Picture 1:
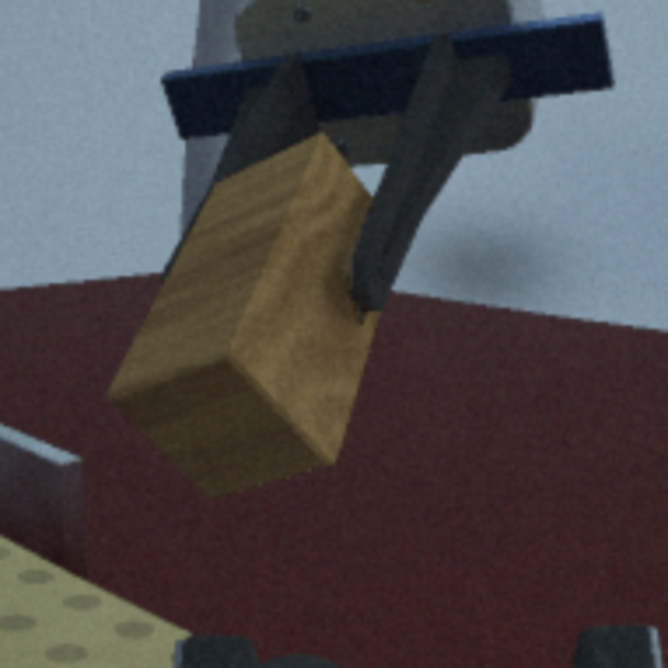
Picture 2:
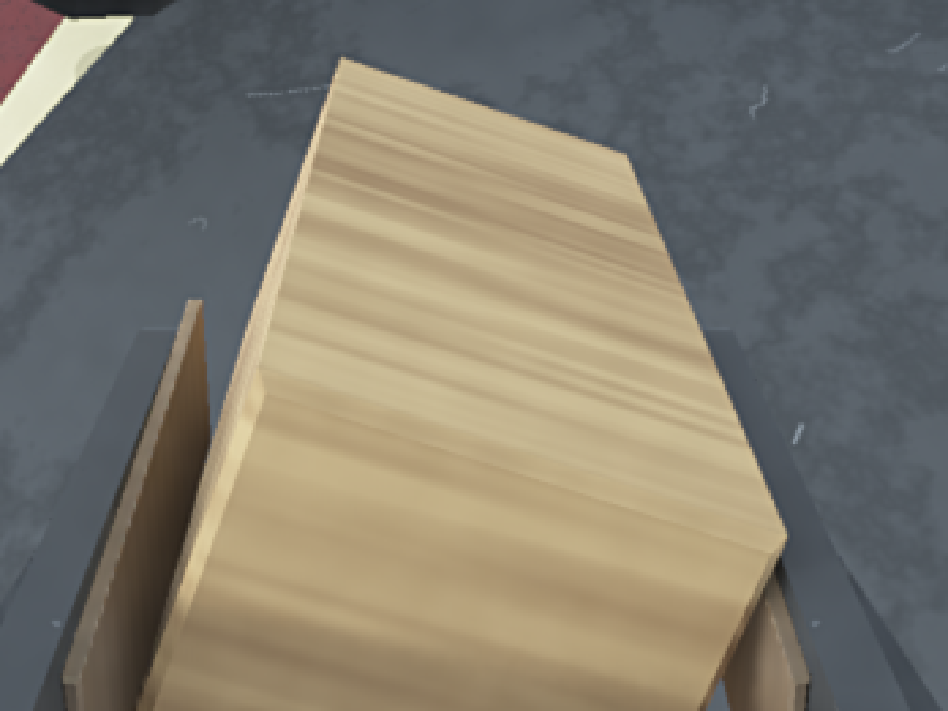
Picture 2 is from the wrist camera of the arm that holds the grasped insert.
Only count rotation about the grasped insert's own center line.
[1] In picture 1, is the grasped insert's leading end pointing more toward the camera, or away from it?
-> toward
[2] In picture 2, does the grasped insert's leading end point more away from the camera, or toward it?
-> away
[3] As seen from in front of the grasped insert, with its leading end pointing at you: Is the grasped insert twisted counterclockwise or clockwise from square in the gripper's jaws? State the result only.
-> counterclockwise
